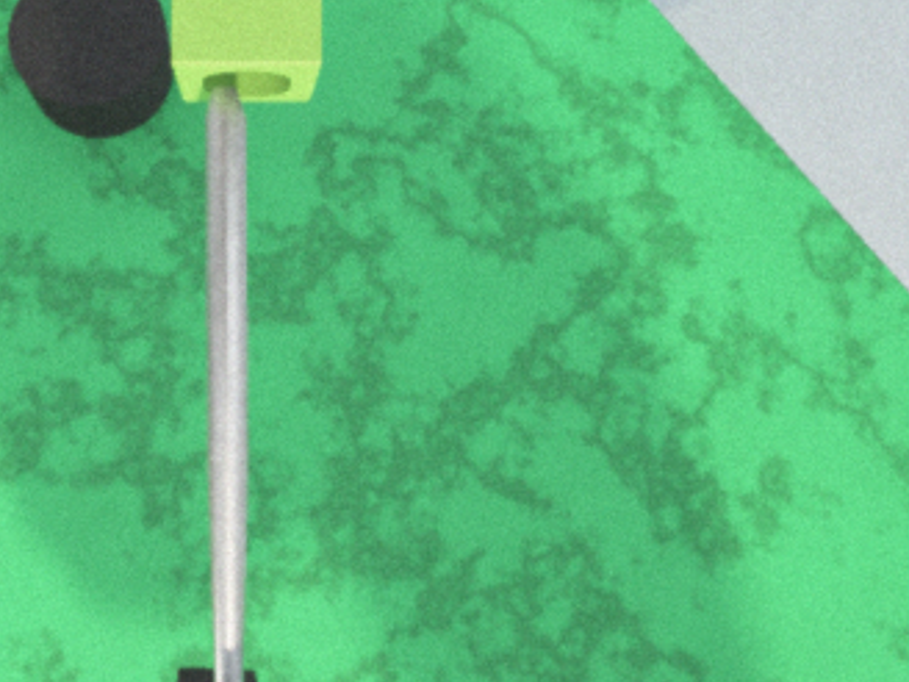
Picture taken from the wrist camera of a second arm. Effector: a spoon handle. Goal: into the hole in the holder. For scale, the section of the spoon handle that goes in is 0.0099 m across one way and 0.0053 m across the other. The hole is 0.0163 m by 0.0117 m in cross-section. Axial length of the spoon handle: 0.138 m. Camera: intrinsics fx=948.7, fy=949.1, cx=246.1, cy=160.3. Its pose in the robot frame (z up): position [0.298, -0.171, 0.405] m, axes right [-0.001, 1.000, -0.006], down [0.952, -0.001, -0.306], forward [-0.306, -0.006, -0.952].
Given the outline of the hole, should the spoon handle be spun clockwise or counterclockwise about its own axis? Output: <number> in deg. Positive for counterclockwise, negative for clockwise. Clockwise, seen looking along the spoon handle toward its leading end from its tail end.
+2.3
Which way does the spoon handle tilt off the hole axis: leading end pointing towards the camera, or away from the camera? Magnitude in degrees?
Towards, 6.7 degrees
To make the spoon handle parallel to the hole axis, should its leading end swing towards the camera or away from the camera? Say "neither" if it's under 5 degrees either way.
Away
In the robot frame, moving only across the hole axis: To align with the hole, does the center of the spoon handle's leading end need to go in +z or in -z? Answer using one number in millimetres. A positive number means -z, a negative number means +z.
+1
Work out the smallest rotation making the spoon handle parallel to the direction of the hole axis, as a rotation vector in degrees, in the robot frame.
[0, -7, 0]
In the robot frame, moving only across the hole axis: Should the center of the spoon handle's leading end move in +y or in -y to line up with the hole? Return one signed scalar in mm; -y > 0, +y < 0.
-3
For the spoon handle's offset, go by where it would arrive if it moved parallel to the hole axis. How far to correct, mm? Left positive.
-3 mm
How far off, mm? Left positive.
3 mm
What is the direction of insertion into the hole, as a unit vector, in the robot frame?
[-0.98, 0.00, 0.17]
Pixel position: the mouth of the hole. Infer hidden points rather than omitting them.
(246, 85)
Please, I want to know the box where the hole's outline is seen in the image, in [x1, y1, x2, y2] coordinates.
[201, 71, 291, 97]
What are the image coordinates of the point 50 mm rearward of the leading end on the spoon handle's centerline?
(227, 474)
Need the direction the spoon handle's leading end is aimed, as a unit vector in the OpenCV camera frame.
[-0.01, -1.00, 0.02]
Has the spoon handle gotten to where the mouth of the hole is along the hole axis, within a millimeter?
Yes
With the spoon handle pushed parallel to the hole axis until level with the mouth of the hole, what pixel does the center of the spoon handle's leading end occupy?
(224, 82)
